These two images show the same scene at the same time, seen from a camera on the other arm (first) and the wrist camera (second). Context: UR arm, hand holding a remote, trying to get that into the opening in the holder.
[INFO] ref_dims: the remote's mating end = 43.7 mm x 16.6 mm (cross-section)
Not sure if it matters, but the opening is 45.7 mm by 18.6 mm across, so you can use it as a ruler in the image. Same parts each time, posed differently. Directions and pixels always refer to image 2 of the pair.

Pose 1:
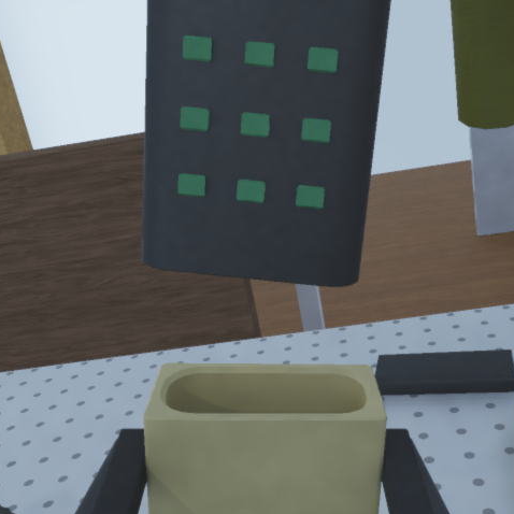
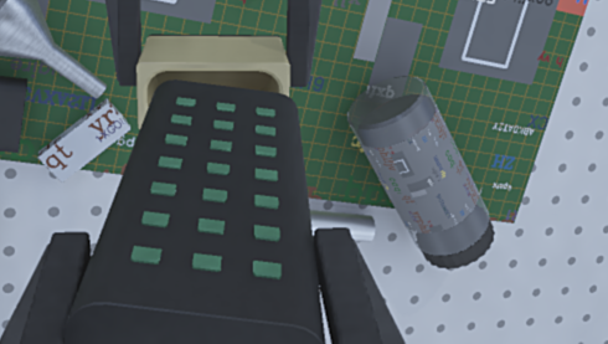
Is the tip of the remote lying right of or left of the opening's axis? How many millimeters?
3.6 mm right
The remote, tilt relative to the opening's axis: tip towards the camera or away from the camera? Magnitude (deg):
3 degrees towards
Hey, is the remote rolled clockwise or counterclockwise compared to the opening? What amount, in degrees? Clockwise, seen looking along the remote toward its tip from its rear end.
6 degrees clockwise
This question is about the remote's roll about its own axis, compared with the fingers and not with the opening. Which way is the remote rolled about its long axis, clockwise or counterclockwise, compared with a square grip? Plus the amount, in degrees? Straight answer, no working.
6 degrees clockwise
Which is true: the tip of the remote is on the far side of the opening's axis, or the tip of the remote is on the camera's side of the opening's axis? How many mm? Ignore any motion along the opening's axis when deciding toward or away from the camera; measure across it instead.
6.8 mm to the camera's side
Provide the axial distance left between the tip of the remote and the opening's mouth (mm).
31.9

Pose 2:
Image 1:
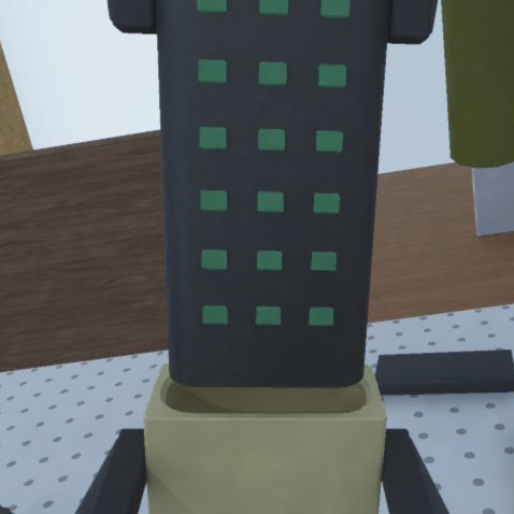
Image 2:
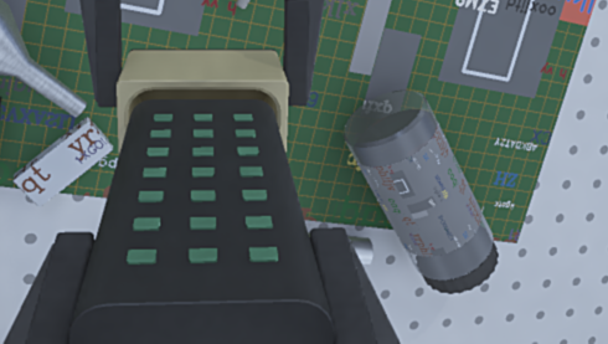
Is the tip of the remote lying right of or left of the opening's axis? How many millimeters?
0.0 mm
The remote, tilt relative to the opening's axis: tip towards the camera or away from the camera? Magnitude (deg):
0 degrees
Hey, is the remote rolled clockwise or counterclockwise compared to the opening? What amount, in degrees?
0 degrees
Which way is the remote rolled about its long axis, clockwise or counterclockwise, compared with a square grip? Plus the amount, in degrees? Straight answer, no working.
0 degrees
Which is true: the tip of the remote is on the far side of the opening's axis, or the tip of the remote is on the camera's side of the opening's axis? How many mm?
0.0 mm
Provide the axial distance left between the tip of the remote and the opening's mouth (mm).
4.9

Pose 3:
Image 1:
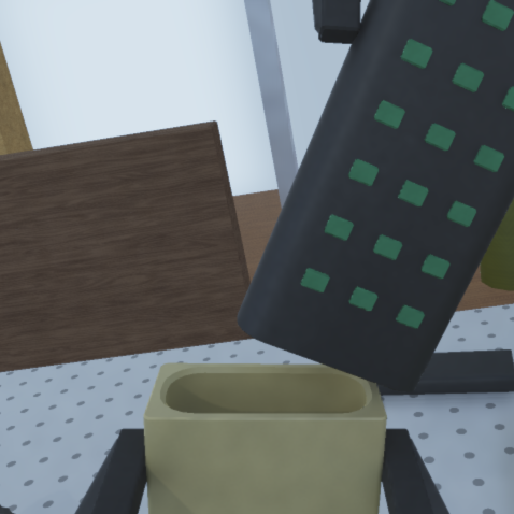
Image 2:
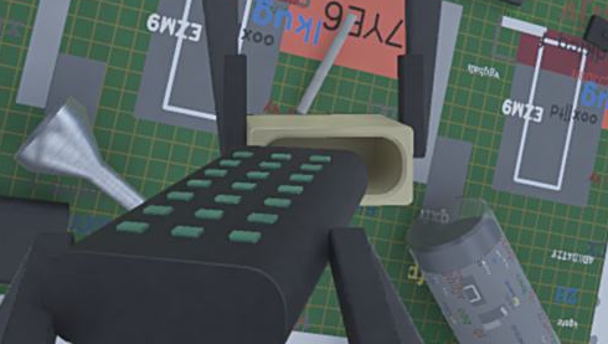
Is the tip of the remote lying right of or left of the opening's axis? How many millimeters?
13.4 mm left
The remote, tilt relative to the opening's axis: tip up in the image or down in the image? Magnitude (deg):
2 degrees up
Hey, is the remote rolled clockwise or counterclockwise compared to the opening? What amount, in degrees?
0 degrees
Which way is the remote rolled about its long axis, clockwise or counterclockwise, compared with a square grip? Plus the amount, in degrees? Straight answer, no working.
0 degrees
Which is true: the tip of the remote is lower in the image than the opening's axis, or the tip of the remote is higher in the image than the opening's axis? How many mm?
0.3 mm lower
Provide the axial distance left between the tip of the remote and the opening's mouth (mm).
9.5

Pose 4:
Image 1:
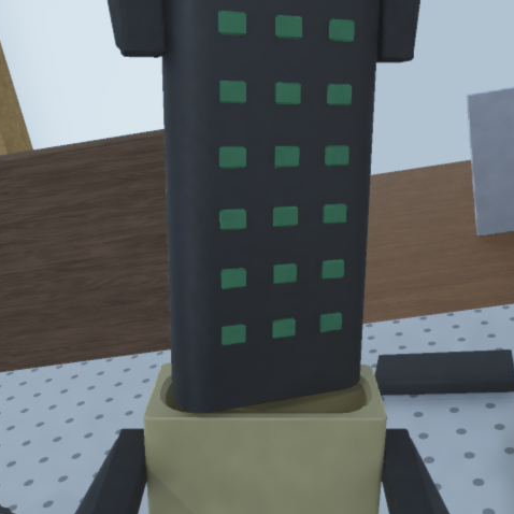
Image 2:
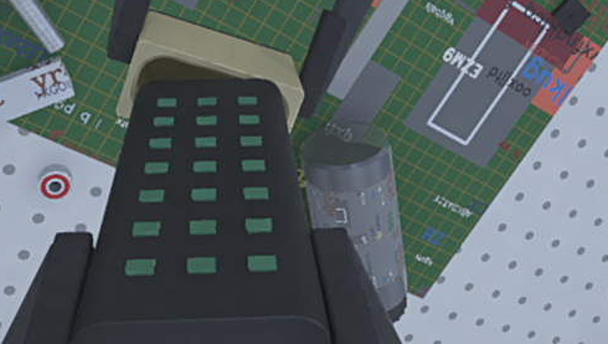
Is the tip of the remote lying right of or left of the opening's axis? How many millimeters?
0.5 mm left
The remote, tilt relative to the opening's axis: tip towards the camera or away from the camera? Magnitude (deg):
3 degrees towards
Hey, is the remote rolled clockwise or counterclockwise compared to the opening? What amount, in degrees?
20 degrees counterclockwise
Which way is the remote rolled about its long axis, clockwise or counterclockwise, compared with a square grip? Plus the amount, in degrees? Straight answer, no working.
2 degrees counterclockwise
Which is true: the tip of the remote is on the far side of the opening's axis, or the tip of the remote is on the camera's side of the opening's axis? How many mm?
0.2 mm to the far side
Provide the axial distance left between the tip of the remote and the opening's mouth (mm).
0.8
